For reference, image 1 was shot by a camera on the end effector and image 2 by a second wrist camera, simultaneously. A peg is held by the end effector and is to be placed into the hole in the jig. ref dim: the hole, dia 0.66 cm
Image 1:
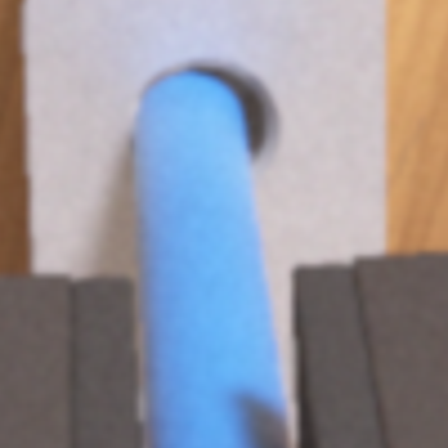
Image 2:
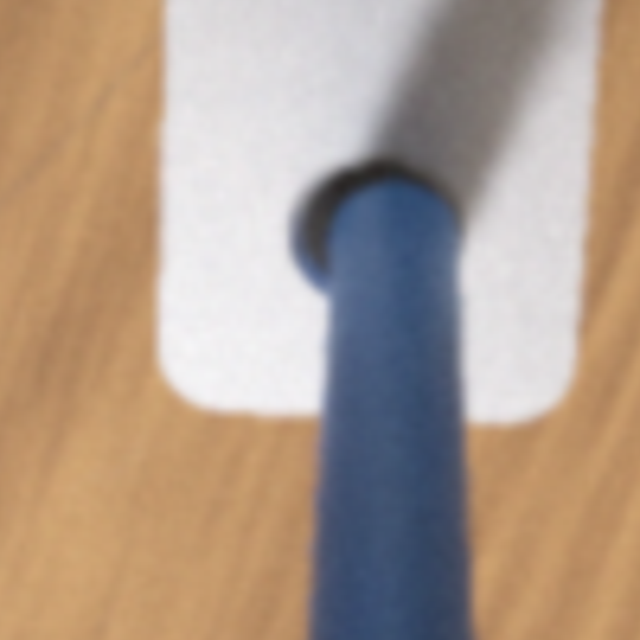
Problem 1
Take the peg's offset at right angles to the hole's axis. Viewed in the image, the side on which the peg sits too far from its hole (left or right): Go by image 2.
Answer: Right
